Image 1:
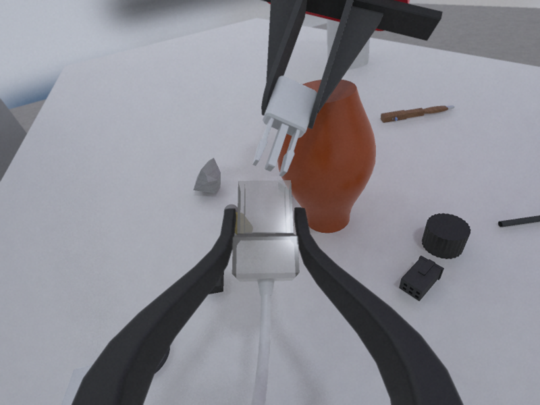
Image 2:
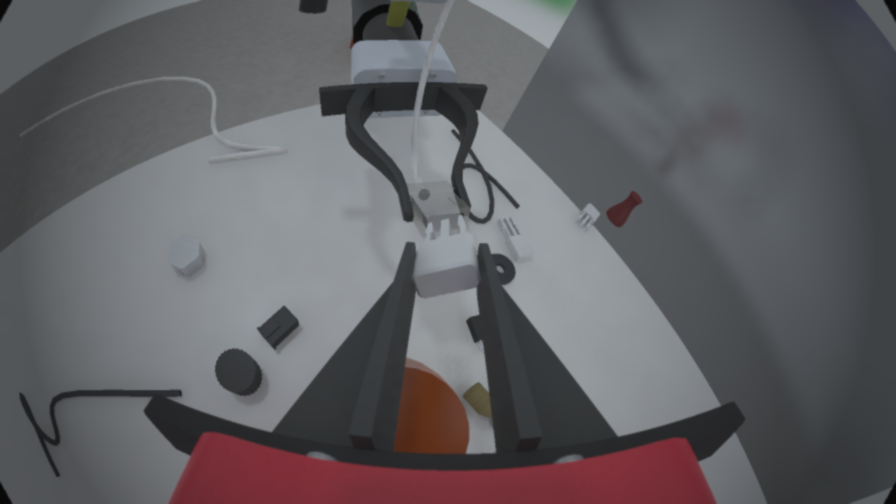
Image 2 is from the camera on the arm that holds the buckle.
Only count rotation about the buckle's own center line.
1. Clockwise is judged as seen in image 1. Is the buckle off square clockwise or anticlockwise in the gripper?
Clockwise
